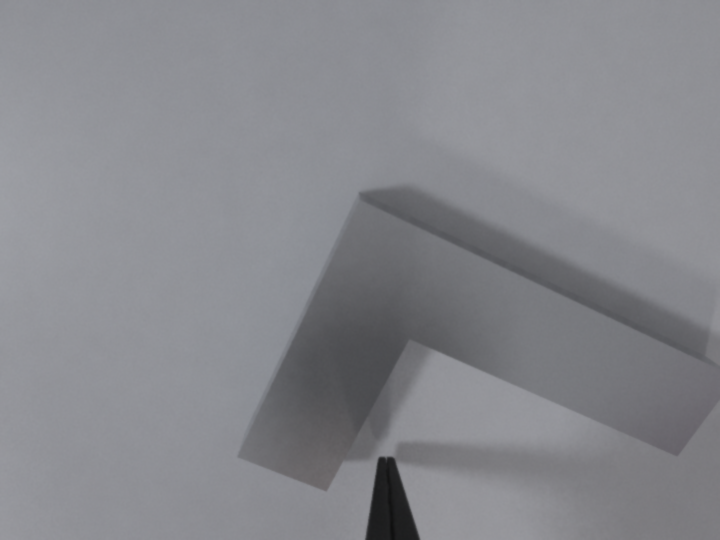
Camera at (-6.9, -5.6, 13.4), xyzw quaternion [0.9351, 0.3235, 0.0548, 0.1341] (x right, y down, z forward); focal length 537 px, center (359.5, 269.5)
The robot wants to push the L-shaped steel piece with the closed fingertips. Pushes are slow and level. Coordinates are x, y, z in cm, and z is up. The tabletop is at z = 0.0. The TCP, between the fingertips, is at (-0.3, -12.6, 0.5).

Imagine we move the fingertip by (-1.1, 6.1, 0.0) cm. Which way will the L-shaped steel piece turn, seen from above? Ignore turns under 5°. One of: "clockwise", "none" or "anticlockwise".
none

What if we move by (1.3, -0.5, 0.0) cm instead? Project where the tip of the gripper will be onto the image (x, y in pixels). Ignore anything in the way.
(409, 497)
